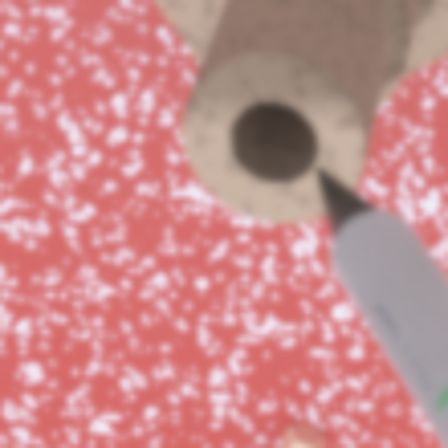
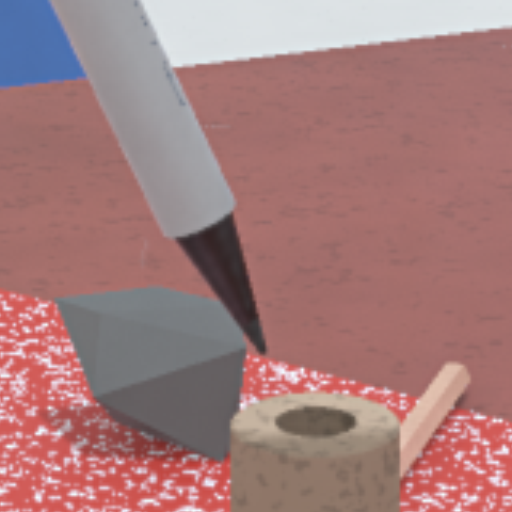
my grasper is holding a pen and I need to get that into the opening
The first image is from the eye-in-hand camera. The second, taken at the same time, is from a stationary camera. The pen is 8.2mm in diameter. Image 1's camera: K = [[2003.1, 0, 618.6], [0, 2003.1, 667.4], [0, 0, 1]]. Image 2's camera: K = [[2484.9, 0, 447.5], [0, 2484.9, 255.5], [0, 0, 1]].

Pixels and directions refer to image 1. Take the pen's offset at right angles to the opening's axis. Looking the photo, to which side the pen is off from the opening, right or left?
Right
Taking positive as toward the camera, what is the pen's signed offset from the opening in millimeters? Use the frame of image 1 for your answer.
+3 mm
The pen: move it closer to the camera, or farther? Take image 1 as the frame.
Farther
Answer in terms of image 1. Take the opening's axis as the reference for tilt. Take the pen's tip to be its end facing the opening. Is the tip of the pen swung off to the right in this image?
No.
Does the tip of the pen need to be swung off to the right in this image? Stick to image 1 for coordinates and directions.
Yes.
